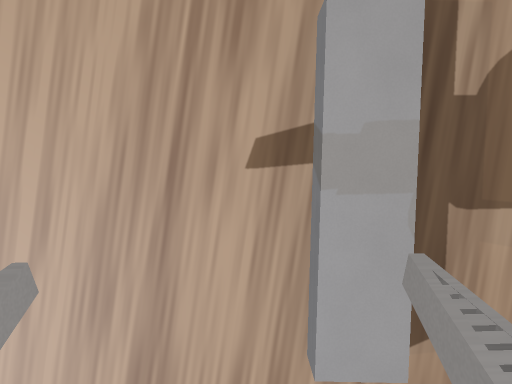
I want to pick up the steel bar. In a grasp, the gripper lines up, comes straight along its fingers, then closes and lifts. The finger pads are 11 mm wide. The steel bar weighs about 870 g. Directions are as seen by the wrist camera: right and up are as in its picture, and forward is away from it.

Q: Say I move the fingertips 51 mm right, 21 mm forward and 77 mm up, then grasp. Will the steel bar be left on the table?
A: Yes.

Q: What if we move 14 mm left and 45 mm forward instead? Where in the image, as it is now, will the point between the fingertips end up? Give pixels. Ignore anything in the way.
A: (195, 248)

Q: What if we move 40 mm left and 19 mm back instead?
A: (31, 292)

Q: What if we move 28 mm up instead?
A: (219, 172)

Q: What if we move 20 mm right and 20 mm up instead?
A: (290, 198)

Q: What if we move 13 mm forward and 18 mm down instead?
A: (223, 322)
